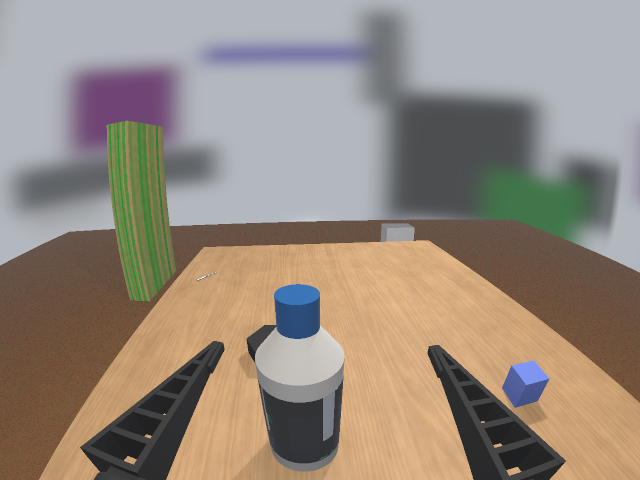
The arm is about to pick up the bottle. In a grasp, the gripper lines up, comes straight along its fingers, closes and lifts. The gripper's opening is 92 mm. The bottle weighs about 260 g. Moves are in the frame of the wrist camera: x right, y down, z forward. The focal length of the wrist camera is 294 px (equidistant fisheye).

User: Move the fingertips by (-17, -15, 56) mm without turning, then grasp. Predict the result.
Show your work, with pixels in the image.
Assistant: Open fingertips: (224, 292) and (370, 296)
Their height above the table: 156 mm
Way in: clear.
The fingers overlap it by 15 mm from their tips.
Width at the pads: 27 mm
Once gripped, the pads press on it head-on.
Weight: about 260 g
Center of mass: (301, 398)
The pads can hold that.
Answer: It's held firmly, and lifts cleanly.

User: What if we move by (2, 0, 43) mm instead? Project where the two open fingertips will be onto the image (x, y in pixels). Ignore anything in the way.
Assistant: (250, 321) and (406, 323)

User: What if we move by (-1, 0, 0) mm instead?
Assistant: (222, 345) and (425, 349)
